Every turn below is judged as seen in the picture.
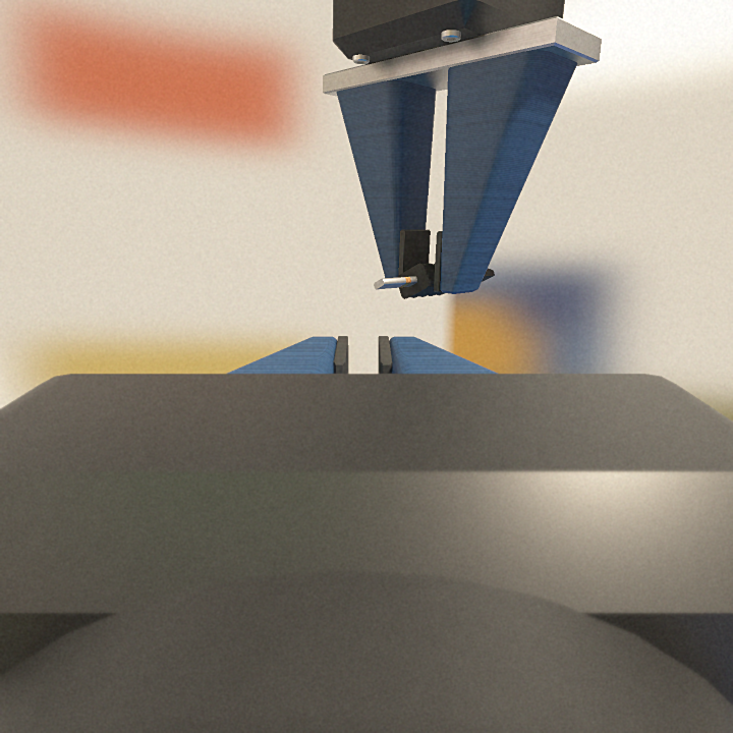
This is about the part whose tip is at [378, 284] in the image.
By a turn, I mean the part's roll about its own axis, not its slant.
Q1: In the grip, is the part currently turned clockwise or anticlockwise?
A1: Anticlockwise
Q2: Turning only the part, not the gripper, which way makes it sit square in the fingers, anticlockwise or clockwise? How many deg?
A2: Clockwise, 27.3°
